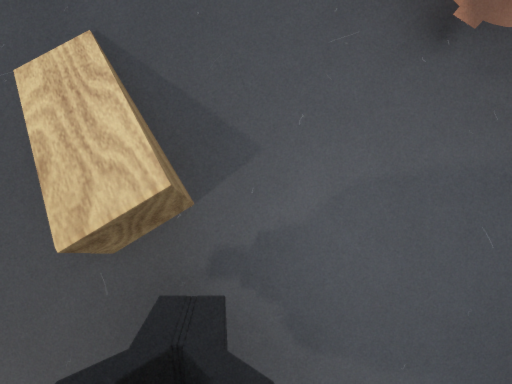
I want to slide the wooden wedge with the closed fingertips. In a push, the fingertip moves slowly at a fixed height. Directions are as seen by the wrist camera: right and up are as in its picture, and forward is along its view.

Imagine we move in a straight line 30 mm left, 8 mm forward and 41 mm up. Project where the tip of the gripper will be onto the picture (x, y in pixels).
(116, 202)

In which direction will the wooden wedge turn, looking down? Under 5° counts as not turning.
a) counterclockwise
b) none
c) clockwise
b

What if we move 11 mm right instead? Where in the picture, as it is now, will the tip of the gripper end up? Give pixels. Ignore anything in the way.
(227, 322)

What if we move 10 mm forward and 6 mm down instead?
(199, 328)

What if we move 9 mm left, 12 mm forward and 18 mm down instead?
(176, 358)

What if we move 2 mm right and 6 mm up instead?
(200, 304)

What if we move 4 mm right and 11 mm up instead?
(205, 290)
